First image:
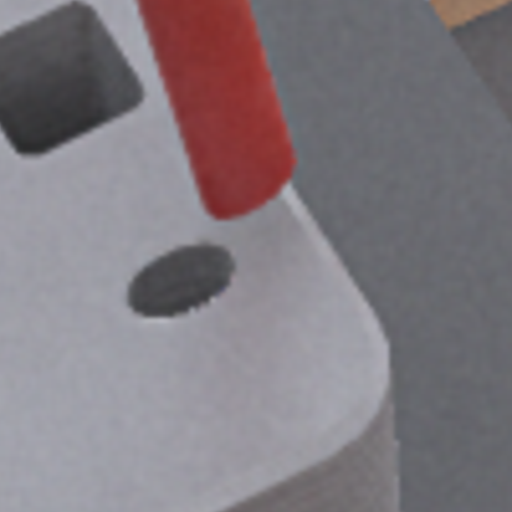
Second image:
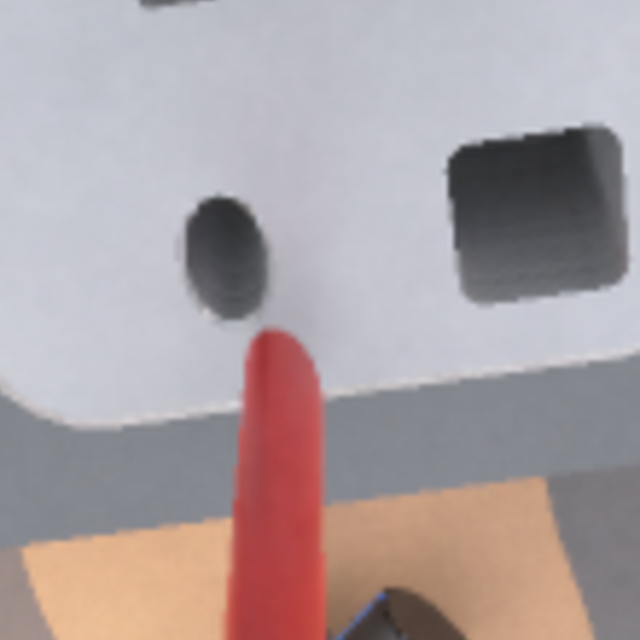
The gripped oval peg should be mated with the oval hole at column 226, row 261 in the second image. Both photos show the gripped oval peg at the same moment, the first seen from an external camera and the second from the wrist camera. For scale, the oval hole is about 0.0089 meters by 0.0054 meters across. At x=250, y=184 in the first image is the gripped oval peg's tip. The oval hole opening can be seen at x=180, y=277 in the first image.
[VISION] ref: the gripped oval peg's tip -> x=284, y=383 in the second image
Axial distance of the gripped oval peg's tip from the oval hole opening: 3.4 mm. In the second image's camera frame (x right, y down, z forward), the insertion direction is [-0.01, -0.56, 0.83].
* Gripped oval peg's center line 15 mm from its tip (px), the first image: x=219, y=86
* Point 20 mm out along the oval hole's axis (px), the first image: x=163, y=136
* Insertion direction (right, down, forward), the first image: [0.07, 0.44, 0.90]
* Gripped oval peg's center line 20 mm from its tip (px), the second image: x=280, y=501
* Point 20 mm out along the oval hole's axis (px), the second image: x=220, y=398
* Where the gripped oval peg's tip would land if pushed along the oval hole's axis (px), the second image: x=283, y=360
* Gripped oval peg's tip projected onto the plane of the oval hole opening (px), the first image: x=252, y=208

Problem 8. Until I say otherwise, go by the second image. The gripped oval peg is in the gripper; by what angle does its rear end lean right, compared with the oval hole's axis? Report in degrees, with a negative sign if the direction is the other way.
-1

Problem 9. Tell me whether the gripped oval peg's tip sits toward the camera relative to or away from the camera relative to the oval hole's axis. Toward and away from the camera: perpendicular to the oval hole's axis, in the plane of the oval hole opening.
Away

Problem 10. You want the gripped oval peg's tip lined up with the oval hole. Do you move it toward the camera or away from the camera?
Toward

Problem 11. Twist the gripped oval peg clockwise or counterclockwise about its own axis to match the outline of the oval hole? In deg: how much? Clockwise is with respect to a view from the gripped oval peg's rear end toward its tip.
Clockwise, 8°

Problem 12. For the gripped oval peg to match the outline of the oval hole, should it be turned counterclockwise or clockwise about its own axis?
Clockwise

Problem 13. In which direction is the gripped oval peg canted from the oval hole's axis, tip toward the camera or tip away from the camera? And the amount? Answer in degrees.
Away, 6°

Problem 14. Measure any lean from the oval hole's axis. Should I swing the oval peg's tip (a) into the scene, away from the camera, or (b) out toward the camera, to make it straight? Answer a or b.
b

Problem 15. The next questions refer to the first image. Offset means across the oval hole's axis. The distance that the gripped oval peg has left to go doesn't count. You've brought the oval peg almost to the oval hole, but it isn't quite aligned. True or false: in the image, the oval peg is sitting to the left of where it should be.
False

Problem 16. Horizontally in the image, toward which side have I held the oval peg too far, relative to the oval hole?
The right.
